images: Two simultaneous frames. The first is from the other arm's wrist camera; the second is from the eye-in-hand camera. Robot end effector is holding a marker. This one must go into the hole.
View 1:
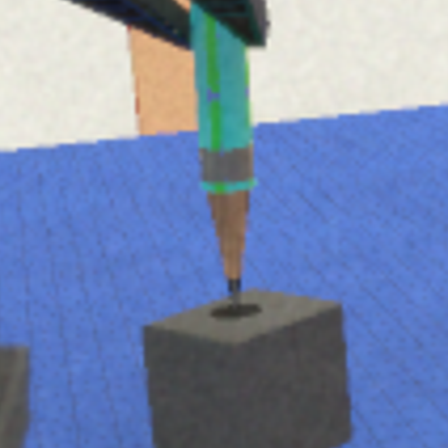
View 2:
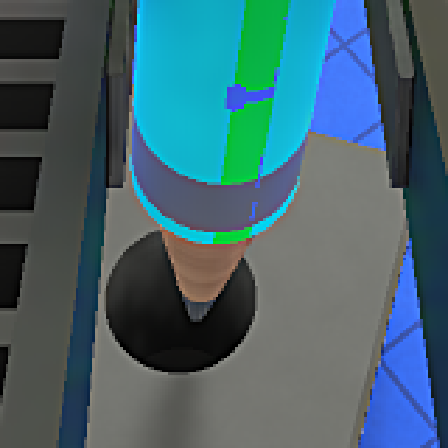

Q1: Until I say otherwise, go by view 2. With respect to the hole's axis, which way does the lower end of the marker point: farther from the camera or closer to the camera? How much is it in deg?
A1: 0°

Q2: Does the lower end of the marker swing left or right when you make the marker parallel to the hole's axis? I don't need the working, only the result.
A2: Right

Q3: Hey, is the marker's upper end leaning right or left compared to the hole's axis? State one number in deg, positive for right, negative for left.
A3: 2

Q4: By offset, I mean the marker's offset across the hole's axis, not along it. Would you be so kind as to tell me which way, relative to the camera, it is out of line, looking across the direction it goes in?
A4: Toward the camera

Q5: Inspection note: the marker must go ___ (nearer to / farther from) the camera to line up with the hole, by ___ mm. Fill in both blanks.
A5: Farther from, 2.0 mm
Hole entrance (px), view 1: [235, 311]
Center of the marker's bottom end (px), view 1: [235, 306]
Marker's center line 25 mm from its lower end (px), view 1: [228, 194]
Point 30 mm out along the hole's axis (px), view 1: [223, 177]
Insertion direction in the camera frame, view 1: [0.07, 0.97, 0.22]
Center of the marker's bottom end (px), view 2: [196, 313]
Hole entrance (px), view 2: [181, 298]
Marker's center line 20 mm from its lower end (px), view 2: [210, 205]
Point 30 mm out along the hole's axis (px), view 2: [183, 125]
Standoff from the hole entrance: 1.8 mm
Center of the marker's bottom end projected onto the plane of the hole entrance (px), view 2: [196, 322]
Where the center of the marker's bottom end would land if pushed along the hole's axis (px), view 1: [236, 314]

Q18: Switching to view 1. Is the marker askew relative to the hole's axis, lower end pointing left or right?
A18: Left

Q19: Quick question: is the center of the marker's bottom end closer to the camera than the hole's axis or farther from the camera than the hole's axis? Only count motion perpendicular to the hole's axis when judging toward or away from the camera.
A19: Closer

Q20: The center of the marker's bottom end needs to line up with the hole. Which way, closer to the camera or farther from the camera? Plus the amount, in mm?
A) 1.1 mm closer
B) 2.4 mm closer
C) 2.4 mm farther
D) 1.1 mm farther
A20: C
